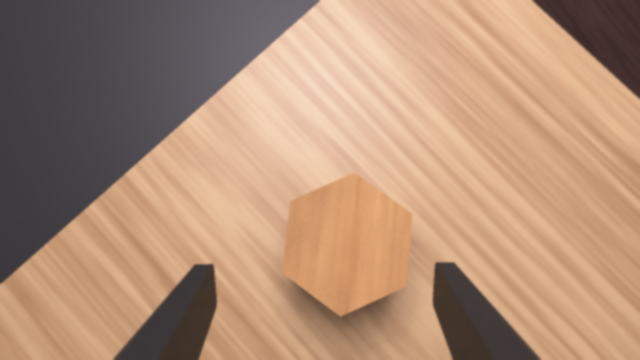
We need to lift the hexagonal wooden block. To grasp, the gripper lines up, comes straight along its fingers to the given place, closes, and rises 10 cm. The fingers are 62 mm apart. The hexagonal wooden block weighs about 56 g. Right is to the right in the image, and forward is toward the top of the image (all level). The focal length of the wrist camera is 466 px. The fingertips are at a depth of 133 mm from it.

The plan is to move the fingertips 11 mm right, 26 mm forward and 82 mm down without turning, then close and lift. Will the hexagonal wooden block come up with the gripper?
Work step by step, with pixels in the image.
Open fingertips: (282, 213) and (415, 212)
Their height above the table: 23 mm
Way in: clear.
The fingers overlap it by 19 mm from their tips.
Width at the pads: 55 mm
Once gripped, the pads press on it head-on.
Weight: about 56 g
Center of mass: (345, 243)
The pads can hold that.
Answer: Yes

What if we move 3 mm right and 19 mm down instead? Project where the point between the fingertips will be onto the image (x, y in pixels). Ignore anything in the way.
(332, 278)

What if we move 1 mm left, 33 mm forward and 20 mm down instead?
(322, 180)
